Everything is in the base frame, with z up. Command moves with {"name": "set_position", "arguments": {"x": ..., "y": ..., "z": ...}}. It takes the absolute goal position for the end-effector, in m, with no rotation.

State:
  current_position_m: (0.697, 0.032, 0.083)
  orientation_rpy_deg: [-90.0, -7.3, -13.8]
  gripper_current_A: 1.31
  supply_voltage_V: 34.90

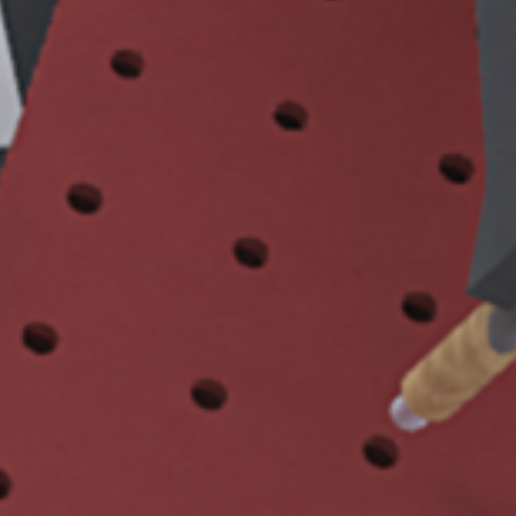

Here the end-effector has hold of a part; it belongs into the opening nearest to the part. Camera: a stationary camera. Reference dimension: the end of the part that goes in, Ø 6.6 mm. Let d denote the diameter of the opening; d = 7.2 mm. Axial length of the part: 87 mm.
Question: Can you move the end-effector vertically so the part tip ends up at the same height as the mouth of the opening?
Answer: {"name": "set_position", "arguments": {"x": 0.697, "y": 0.032, "z": 0.071}}
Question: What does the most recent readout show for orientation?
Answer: [-90.0, -7.3, -13.8]
